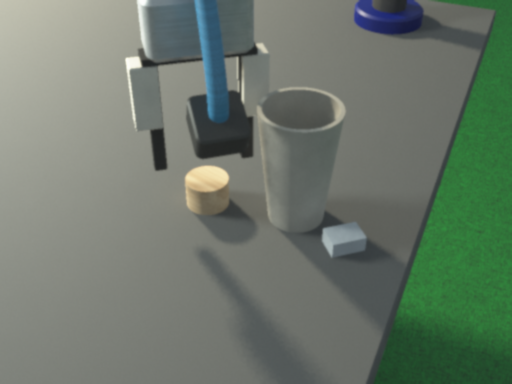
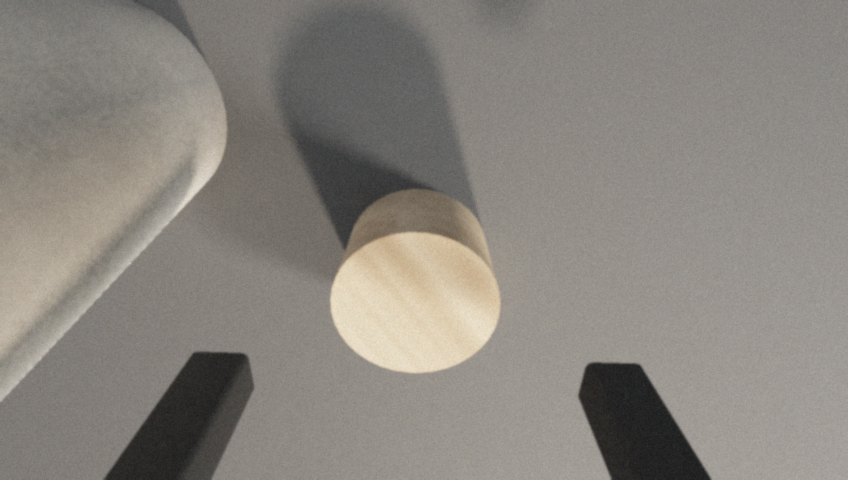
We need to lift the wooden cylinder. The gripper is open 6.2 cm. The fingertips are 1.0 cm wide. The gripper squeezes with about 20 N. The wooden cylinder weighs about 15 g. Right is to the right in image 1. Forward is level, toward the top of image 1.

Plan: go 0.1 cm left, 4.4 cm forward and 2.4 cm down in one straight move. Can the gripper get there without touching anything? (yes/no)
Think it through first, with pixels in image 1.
Path of the gripper's tip: [204, 161] to [206, 156]
Height above the table: 3.9 cm to 1.5 cm
Nothing is in the way.
Answer: yes
